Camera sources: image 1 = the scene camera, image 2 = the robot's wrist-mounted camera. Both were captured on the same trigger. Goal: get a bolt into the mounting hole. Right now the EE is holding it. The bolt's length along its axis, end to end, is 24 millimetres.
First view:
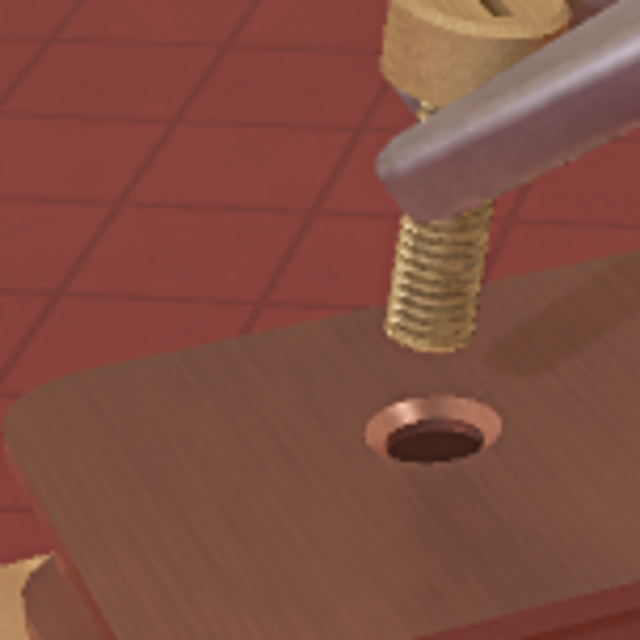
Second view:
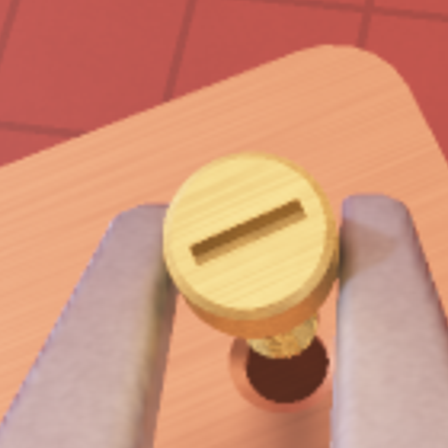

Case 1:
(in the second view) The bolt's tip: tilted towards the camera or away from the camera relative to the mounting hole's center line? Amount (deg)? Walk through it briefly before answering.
If it were straight, the bolt would be seen about 25° from end-on
It's seen about 15° from end-on
Its top leans 25 - 15 = 10° towards the camera, so its tip points away from the camera
Answer: away, 10 deg

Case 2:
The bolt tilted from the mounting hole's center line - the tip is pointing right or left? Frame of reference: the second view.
right
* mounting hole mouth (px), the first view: [433, 429]
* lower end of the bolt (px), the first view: [428, 333]
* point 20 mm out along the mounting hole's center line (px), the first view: [416, 155]
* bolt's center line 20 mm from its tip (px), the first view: [472, 56]
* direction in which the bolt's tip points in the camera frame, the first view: [-0.18, 0.90, 0.39]
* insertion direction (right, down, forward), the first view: [0.01, 0.91, 0.41]
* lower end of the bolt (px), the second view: [280, 320]
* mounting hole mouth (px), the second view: [286, 358]
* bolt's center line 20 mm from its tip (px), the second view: [254, 250]
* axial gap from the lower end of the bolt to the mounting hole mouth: 7.1 mm
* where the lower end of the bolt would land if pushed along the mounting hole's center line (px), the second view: [288, 359]
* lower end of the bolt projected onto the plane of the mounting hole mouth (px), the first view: [434, 427]
